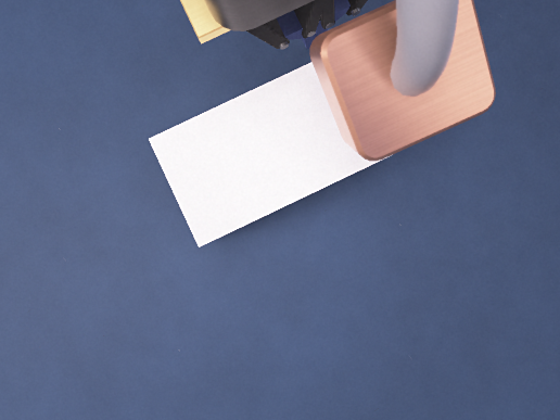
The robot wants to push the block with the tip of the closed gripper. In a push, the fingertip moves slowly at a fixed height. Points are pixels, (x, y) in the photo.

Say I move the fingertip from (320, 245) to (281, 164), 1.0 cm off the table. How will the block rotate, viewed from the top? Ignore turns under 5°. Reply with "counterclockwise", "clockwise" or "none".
none
